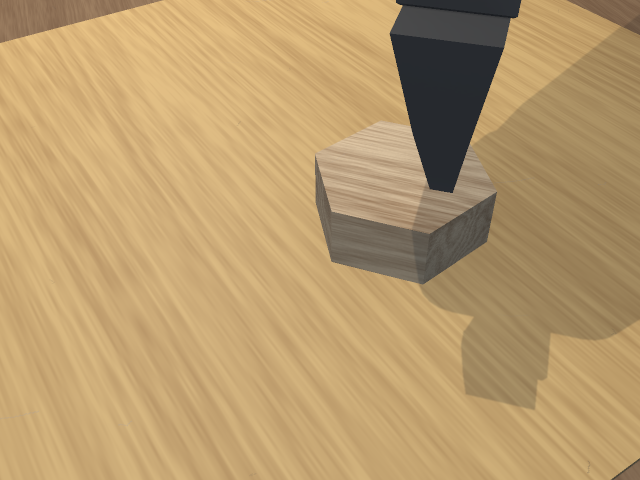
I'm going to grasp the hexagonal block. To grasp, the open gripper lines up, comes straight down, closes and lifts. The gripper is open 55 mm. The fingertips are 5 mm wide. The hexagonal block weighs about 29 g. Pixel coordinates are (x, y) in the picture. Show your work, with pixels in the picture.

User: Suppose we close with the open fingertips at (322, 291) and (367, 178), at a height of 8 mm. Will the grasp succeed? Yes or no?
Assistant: Way in: a finger hits the hexagonal block at (362, 147).
Answer: No
